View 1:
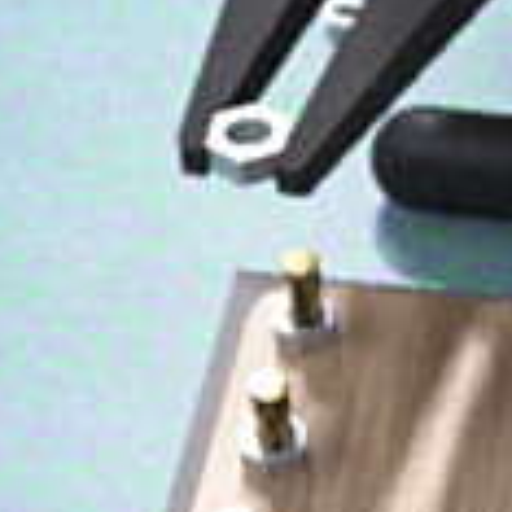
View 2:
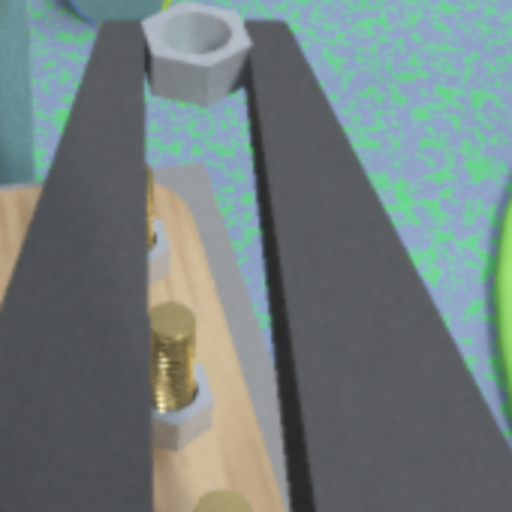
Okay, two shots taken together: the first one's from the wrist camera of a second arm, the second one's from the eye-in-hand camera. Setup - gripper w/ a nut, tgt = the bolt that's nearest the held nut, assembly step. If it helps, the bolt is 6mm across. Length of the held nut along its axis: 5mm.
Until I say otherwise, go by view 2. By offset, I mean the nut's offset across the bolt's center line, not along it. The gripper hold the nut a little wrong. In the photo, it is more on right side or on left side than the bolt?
Right side

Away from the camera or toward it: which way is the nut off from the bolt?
toward

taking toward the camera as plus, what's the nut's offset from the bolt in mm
+4 mm

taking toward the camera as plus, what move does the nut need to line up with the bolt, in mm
-4 mm
